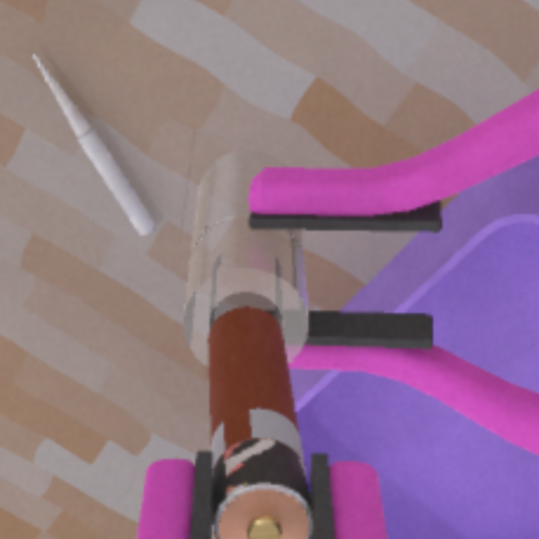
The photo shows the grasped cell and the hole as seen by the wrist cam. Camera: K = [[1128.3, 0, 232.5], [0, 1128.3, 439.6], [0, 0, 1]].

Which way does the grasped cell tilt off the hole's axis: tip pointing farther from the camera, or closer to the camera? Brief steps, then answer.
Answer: If it were straight, the grasped cell would be seen about 30° from end-on
It's seen about 27° from end-on
Its back end leans 30 - 27 = 3° closer to the camera, so its tip points farther from the camera
So: Farther
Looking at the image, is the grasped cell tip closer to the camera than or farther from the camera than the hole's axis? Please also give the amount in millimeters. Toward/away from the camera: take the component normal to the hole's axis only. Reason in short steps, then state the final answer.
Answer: Tip at (245, 340), hole at (245, 325)
Gap along the axis ≈ 11.9 mm
Pushed straight in, it lands at (246, 299)
Its miss has a component of 25.7 px closer to the camera
Scale that way ≈ 6.01 px/mm
Offset = 25.7 / 6.01 = 4.3 mm
So: 4.3 mm closer
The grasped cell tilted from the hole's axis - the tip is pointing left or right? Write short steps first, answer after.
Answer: Tip at (245, 340)
30 mm back along its center line: (256, 456)
If it were straight, that would be at (243, 468)
The difference has a component of 13.5 px right
At about 8.66 px/mm, that's 13.5 / 8.66 = 1.6 mm
Its back end leans asin(1.6 / 30) = 3° that way, so its tip points left
So: Left
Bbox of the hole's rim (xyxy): [208, 292, 283, 357]
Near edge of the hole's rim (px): (246, 292)
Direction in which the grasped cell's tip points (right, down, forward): [-0.03, -0.52, 0.85]
